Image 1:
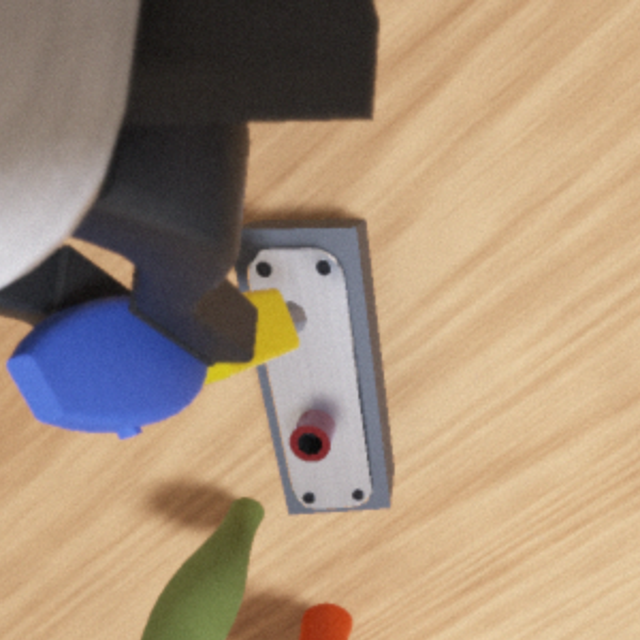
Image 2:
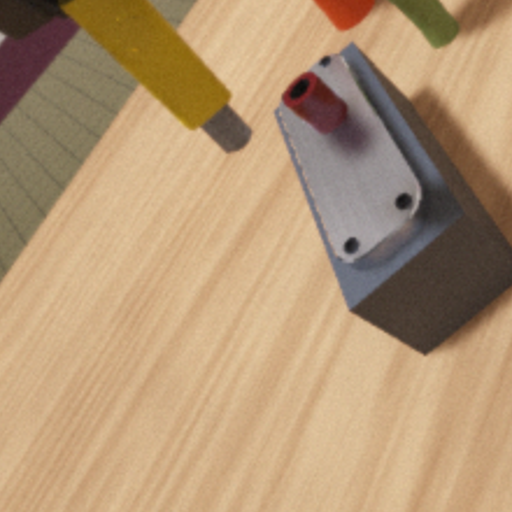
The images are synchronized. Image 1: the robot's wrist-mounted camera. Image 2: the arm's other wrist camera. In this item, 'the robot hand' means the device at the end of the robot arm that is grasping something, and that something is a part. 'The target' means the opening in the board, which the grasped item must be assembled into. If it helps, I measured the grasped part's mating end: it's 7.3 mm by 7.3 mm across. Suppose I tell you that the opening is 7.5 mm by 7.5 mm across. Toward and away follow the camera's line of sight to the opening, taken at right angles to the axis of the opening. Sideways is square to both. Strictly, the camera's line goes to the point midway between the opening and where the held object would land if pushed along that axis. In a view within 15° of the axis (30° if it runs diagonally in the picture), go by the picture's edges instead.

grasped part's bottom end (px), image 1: (292, 317)
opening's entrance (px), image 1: (309, 444)
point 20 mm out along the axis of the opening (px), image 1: (298, 471)
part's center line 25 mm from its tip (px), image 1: (244, 330)
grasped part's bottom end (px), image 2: (237, 139)
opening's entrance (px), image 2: (299, 89)
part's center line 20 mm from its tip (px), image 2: (178, 78)
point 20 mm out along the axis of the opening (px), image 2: (249, 45)
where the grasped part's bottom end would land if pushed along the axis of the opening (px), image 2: (317, 198)
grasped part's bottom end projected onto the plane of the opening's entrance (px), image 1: (309, 296)
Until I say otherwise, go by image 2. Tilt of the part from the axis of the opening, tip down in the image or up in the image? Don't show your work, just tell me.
down
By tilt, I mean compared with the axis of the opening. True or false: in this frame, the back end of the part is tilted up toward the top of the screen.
True
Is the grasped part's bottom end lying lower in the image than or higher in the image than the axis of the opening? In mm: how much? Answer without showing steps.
19 mm lower
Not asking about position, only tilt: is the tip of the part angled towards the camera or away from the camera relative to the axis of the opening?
away
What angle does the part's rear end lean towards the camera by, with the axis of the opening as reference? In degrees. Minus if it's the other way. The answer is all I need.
9
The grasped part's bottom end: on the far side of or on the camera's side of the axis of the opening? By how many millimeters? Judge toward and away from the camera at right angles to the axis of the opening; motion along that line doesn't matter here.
41 mm to the camera's side
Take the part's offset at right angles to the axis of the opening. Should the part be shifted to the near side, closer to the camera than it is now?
No
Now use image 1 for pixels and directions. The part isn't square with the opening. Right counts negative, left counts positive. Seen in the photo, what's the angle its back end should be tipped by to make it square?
-12°
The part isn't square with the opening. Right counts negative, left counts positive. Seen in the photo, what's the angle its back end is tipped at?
12°
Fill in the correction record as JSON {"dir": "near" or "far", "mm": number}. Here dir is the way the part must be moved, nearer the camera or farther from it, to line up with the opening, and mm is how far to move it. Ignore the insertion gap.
{"dir": "far", "mm": 41}
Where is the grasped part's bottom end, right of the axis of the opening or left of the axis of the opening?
left
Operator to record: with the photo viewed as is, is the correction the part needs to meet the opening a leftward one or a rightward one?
Rightward
